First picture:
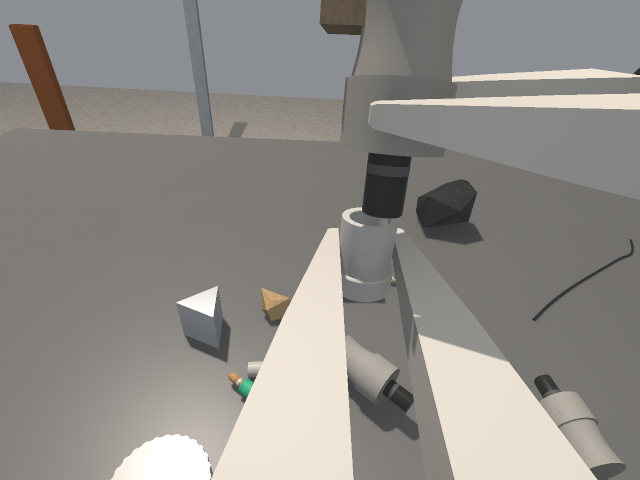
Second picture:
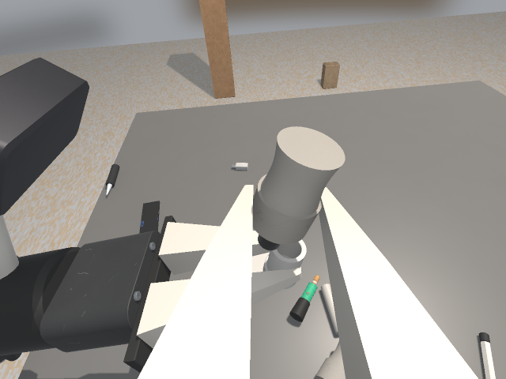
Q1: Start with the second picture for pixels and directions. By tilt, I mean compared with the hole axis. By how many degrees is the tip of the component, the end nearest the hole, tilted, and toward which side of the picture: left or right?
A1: 7° to the left
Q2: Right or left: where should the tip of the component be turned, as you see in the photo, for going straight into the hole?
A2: right
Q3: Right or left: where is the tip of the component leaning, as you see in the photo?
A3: left
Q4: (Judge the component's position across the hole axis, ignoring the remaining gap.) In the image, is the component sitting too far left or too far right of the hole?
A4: Left
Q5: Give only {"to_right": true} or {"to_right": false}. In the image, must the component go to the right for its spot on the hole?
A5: {"to_right": true}
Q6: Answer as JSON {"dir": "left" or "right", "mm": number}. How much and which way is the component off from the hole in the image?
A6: {"dir": "left", "mm": 11.4}
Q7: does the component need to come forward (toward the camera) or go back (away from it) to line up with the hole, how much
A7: back, 5.0 mm
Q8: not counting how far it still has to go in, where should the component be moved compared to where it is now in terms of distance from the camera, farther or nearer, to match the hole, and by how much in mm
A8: farther, 5.0 mm
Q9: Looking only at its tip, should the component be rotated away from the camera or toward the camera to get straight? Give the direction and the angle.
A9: Away from the camera, 2°
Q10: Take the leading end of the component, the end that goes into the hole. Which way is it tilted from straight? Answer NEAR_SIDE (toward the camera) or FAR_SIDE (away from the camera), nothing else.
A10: NEAR_SIDE
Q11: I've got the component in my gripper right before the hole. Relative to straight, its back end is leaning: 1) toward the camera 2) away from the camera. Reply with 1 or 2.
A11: 2
